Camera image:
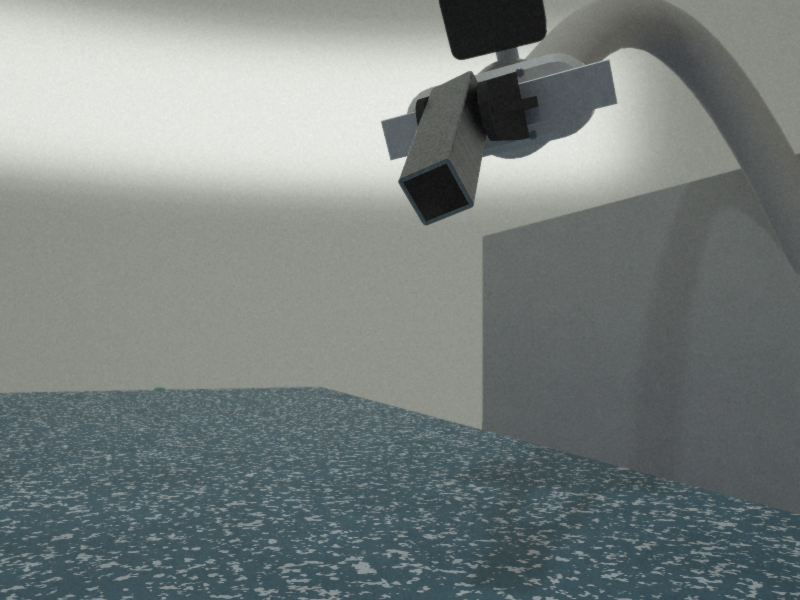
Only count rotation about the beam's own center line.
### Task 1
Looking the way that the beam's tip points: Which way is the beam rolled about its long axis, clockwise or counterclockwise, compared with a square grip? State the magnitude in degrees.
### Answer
10 degrees clockwise
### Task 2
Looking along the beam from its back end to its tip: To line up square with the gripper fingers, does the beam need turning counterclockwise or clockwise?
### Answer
counterclockwise
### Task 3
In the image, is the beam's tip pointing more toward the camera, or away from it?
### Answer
toward
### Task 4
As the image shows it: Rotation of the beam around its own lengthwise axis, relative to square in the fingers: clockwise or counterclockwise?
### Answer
counterclockwise
